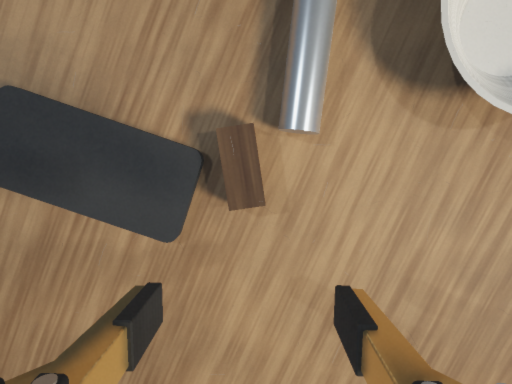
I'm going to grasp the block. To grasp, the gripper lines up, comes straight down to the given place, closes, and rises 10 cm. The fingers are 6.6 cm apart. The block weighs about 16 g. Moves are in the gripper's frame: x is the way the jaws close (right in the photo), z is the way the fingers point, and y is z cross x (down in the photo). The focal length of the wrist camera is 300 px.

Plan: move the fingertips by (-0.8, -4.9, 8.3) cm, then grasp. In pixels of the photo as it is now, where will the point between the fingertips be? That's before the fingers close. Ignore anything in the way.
(241, 168)

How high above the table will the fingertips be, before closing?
1.0 cm

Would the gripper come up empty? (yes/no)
no

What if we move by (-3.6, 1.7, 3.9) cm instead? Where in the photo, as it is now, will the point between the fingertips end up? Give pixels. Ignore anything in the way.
(181, 297)

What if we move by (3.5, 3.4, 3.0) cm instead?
(320, 341)

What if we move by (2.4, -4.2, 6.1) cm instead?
(295, 183)

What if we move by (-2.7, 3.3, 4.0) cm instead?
(199, 325)
